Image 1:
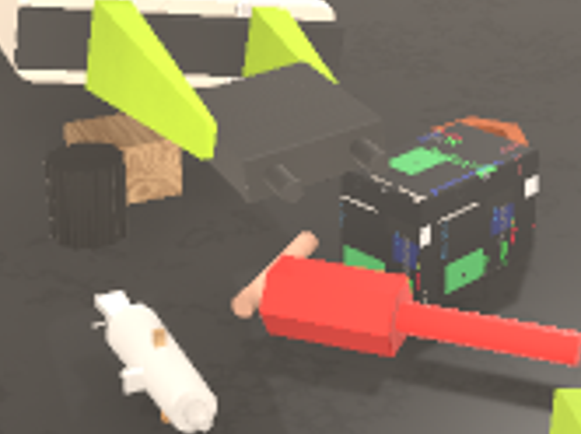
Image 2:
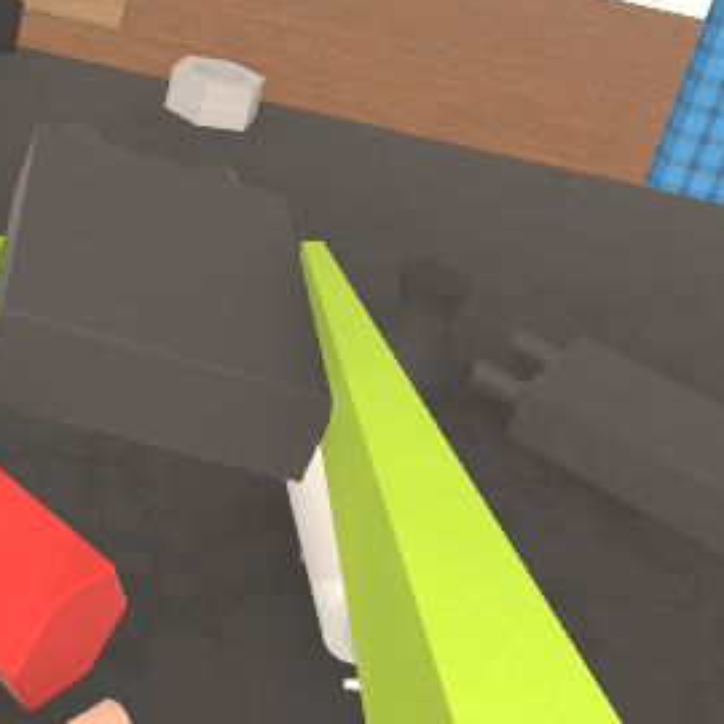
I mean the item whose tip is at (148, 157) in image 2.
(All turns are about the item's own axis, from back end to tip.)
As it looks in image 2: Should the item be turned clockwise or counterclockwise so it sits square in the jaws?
counterclockwise

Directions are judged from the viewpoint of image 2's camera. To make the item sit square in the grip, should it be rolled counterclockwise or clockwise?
counterclockwise

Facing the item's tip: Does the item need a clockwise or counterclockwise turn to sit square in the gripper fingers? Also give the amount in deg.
18° clockwise

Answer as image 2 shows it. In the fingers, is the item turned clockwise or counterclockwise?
clockwise

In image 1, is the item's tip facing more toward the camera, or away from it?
toward
